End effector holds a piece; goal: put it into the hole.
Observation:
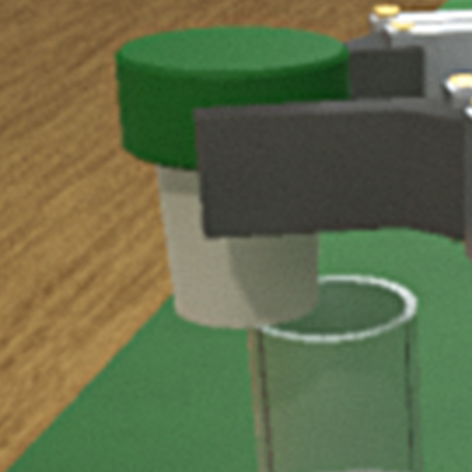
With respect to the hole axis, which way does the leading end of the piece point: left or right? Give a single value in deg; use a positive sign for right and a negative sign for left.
-1.3

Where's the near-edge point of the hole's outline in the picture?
(335, 335)

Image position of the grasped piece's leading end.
(247, 303)

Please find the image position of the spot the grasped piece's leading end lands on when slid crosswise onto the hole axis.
(329, 268)

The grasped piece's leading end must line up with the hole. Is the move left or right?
right

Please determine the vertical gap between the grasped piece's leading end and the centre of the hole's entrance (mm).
7.9 mm

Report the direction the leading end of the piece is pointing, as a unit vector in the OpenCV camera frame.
[-0.02, 0.93, 0.36]

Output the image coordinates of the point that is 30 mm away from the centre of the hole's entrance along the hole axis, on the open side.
(322, 154)

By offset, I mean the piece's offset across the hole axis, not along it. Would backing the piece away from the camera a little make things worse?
No

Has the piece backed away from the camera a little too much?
No

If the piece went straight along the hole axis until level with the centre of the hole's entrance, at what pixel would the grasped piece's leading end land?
(250, 343)

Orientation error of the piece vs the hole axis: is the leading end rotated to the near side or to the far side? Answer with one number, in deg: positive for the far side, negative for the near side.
-2.0

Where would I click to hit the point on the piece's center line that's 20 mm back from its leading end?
(241, 194)

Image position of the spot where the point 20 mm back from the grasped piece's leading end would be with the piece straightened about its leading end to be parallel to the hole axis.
(238, 196)

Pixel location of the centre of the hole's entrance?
(331, 307)
